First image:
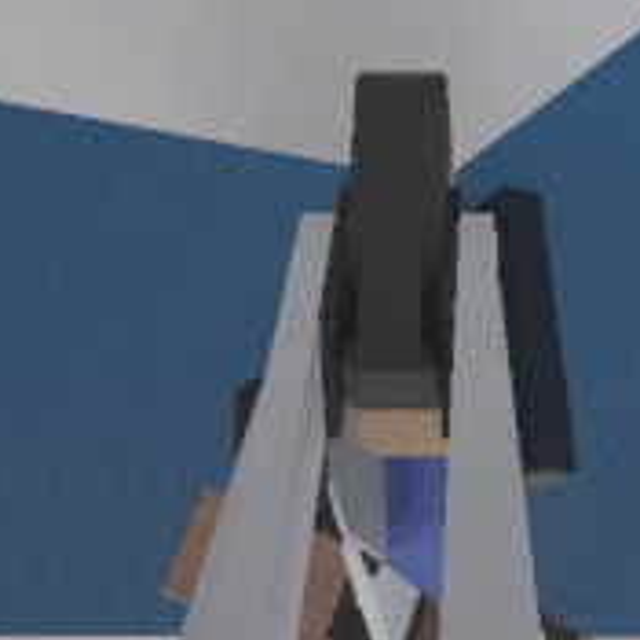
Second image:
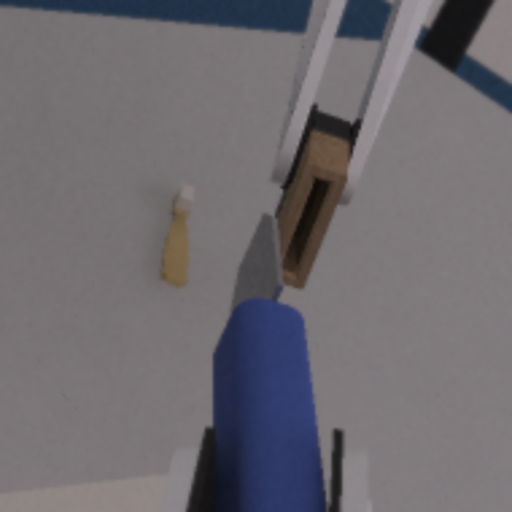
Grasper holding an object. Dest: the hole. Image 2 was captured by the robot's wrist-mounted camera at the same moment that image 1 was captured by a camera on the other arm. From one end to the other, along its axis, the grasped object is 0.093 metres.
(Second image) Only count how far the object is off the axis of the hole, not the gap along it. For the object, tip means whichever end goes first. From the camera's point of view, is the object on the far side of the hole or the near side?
The near side
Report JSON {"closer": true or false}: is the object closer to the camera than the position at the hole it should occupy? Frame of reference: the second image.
{"closer": true}
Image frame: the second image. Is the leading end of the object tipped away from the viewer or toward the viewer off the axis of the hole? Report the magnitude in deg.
3° toward
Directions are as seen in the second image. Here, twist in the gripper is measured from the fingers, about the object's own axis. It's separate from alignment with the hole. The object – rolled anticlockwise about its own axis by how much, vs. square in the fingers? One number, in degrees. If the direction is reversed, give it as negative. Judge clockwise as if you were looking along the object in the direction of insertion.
-22
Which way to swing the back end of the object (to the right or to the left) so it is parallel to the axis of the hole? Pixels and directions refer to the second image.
left
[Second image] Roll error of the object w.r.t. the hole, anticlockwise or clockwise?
clockwise
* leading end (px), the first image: [330, 427]
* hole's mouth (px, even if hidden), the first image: [412, 317]
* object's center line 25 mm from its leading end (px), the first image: [374, 469]
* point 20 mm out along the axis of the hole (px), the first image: [420, 368]
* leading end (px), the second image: [252, 241]
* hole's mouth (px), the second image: [304, 228]
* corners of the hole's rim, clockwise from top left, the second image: [315, 179], [330, 184], [294, 275], [279, 270]
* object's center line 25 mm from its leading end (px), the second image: [256, 317]
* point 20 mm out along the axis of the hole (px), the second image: [298, 273]
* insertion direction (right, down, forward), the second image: [0.00, -0.39, 0.92]
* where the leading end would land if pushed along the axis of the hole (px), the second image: [263, 188]
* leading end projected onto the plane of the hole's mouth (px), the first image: [309, 371]
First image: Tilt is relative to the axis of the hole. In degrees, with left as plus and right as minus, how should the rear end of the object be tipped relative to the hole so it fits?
+8°
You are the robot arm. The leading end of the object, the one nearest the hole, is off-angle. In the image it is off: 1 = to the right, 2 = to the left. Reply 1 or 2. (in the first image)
2
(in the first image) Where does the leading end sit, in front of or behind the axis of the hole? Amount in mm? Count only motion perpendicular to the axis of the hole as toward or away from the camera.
2.0 mm in front
